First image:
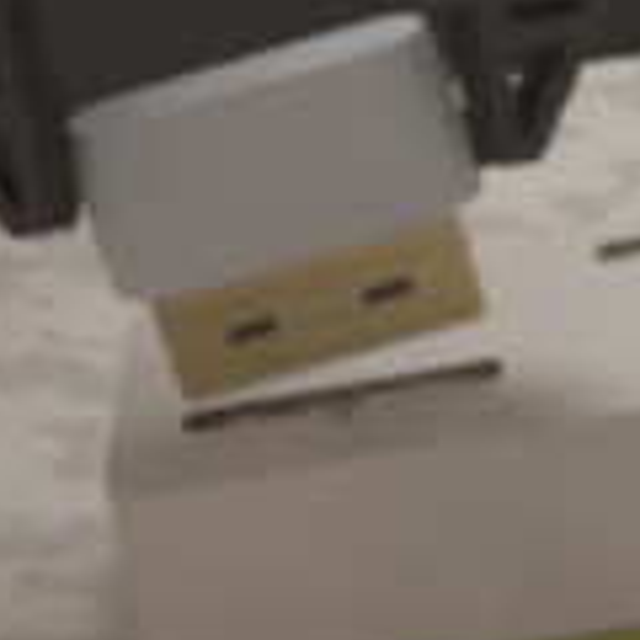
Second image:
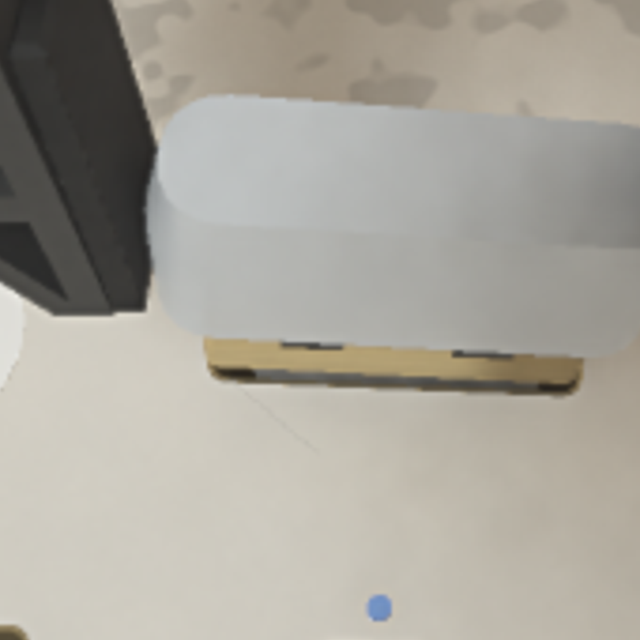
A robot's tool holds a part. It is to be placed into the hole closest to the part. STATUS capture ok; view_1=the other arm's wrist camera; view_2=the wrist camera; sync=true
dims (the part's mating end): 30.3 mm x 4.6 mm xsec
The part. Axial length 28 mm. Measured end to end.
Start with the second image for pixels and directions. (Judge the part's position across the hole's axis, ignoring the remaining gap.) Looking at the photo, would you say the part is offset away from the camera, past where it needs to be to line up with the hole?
No
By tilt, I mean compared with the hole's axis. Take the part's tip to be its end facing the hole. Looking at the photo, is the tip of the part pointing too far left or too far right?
It's pointing too far left.
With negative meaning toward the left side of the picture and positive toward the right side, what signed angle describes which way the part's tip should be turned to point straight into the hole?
+6°
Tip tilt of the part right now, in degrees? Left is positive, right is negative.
+6°
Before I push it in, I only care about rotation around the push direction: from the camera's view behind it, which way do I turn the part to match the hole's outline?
Clockwise
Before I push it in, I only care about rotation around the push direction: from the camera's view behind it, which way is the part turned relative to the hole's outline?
Counterclockwise
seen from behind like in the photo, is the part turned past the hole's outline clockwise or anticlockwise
anticlockwise
